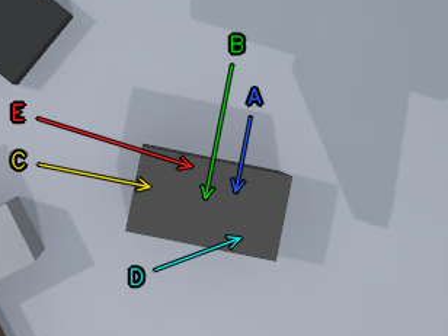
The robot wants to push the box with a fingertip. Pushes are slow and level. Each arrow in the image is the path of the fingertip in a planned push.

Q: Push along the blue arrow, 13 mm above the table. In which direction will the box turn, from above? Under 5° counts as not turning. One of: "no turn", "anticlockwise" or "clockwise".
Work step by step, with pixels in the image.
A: The push goes from [250, 117] to [235, 191].
In the image, it goes mostly down.
The center of mass is at [206, 199].
The push's line passes right of the center of mass.
Pushing down, right of the center of mass, turns it clockwise.
Answer: clockwise
